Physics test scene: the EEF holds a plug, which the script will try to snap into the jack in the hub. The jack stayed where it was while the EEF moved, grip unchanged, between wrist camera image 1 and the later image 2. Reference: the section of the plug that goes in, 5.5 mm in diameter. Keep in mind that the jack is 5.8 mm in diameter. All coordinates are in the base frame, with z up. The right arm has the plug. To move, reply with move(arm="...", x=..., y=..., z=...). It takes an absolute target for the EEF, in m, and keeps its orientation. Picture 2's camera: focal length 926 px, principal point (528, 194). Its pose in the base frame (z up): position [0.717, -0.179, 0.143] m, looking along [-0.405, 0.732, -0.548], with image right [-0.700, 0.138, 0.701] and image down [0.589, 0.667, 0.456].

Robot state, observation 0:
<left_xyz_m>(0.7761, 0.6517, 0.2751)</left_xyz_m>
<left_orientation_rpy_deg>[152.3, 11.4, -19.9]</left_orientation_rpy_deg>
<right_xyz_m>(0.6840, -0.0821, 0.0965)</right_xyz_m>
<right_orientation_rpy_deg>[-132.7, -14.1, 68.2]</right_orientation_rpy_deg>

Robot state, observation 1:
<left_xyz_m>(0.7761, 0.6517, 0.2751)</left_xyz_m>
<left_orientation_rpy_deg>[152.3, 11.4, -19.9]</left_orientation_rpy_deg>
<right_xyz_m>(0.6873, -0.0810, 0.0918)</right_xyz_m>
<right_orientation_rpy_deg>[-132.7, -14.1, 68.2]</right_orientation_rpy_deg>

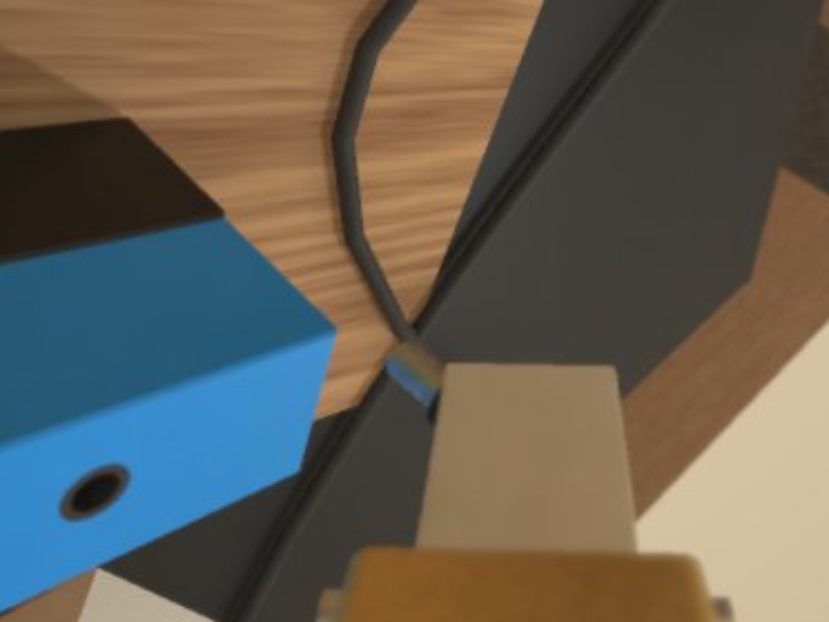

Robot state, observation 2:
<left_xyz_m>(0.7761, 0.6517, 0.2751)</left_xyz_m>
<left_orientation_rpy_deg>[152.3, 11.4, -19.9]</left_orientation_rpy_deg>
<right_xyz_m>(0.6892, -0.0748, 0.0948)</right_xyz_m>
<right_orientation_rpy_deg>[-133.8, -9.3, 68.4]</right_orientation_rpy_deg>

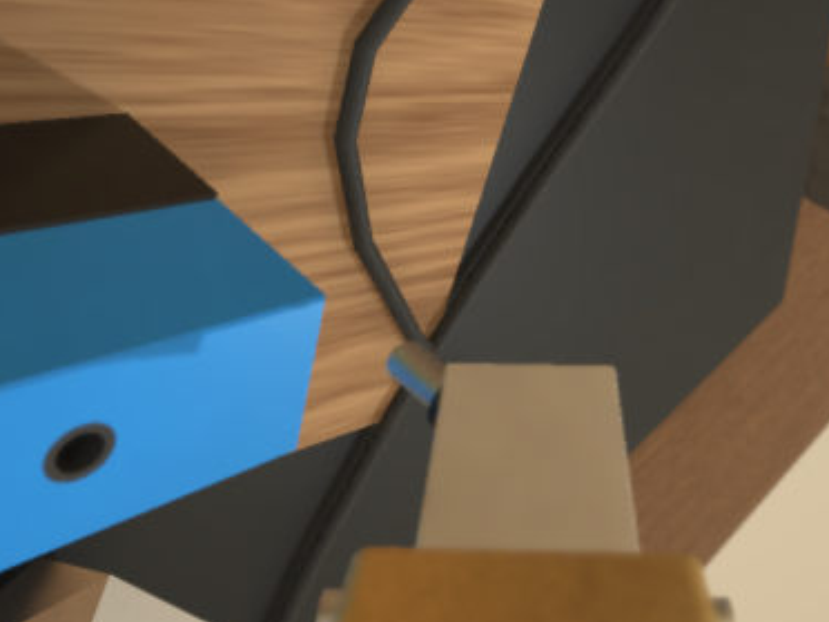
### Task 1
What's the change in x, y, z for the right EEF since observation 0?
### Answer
(0.0052, 0.0073, -0.0017)
